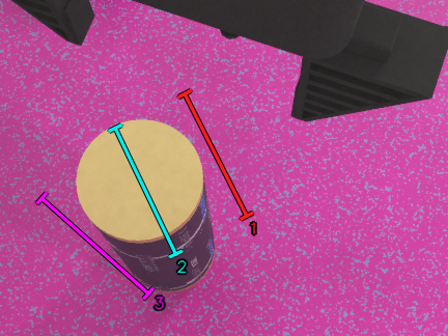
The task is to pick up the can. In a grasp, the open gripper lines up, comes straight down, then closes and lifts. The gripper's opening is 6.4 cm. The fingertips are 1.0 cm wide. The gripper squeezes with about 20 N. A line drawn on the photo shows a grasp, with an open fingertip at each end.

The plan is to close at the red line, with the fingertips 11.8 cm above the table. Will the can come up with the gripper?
No
